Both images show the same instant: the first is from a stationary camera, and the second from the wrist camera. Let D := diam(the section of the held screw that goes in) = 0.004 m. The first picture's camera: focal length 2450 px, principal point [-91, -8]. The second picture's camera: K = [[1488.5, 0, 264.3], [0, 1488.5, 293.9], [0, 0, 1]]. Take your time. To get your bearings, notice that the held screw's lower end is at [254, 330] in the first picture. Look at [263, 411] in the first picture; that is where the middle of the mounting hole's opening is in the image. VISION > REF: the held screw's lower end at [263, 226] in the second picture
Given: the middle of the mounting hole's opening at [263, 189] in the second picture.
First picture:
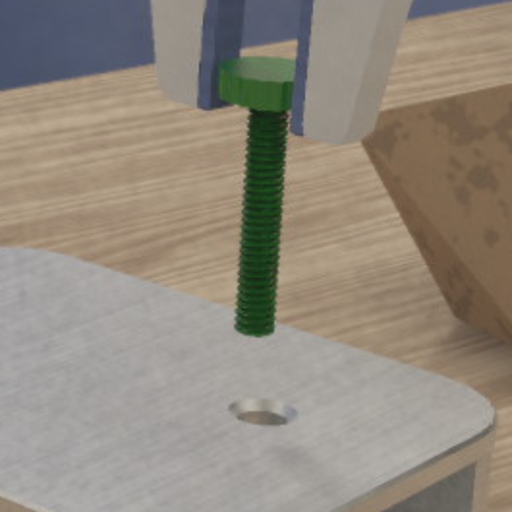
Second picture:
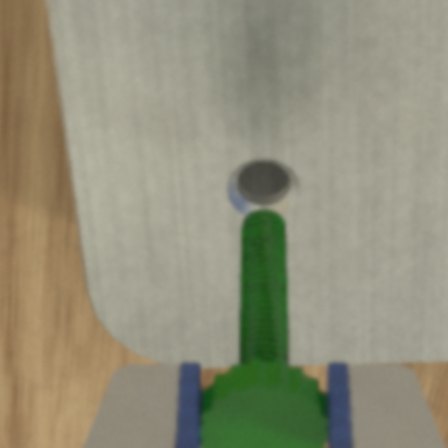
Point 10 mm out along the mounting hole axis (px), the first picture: [269, 314]
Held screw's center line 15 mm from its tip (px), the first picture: [264, 179]
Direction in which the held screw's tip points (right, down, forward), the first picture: [-0.03, 0.97, 0.22]
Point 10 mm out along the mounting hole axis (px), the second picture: [263, 255]
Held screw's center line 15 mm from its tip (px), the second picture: [263, 338]
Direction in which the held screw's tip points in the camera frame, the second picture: [0.00, -0.62, 0.78]
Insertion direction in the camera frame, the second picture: [0.00, -0.62, 0.78]
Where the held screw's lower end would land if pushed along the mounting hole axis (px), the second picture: [263, 168]
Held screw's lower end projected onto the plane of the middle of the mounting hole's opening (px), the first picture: [248, 418]
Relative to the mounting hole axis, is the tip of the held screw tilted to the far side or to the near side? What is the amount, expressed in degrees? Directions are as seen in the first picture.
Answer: 0 deg
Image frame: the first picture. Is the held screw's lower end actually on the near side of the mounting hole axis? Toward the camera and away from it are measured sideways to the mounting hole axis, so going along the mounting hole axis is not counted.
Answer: Yes
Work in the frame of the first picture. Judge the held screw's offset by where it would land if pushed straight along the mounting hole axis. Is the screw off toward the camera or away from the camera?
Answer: toward the camera
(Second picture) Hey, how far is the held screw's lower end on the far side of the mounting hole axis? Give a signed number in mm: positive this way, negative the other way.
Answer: -2.3
